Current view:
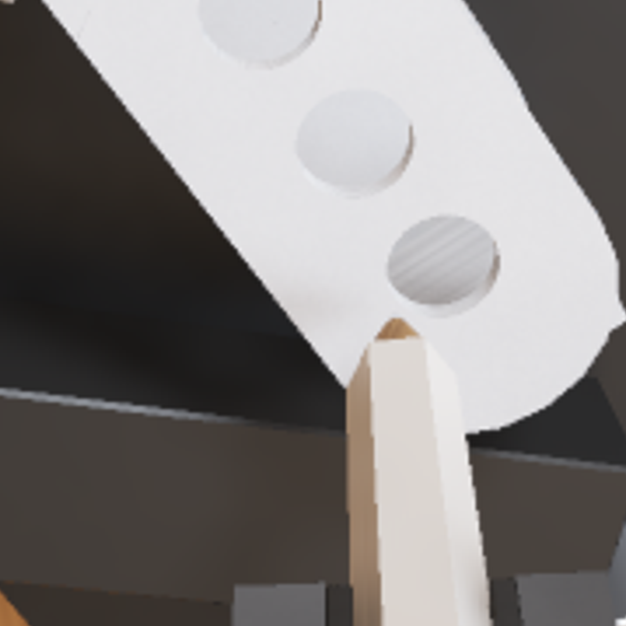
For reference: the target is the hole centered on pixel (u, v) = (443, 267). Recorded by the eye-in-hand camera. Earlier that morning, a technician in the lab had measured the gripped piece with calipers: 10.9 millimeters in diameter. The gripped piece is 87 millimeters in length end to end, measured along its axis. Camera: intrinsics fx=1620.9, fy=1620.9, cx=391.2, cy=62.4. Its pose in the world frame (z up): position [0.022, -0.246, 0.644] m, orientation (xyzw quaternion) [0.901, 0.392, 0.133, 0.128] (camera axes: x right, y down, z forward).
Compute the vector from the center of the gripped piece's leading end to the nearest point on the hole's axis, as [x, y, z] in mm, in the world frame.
[0.9, 6.9, 0.0]
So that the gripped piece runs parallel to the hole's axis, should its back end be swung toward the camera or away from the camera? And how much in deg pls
away, 3°
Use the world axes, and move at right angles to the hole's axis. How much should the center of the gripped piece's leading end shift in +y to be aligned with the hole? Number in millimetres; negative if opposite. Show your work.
Move right ≈ 6.6 mm, along [0.42, 0.91, 0.00]
Move away from the camera ≈ -2.1 mm, along [0.91, -0.42, 0.00]
y: 6.6 × 0.91 + -2.1 × -0.42 = 6.9 mm
So: 6.9
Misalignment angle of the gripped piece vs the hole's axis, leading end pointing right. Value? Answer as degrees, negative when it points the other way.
5
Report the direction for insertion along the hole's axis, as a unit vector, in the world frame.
[0.00, 0.00, -1.00]
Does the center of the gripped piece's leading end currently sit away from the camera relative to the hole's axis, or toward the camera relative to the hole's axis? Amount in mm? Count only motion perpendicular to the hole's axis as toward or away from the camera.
away, 2.1 mm
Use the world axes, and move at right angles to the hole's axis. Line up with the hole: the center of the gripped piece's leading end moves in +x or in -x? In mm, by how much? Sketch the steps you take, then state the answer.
Move right ≈ 6.6 mm, along [0.42, 0.91, 0.00]
Move away from the camera ≈ -2.1 mm, along [0.91, -0.42, 0.00]
x: 6.6 × 0.42 + -2.1 × 0.91 = 0.9 mm
So: +x, 0.9 mm
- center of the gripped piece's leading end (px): x=395, y=317
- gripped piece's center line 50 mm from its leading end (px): x=421, y=614
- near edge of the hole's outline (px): x=427, y=218
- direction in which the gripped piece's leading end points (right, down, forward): [-0.04, -0.31, 0.95]
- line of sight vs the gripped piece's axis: 27°
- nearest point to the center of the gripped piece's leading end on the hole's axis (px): x=448, y=280
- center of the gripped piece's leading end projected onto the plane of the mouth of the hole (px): x=391, y=302
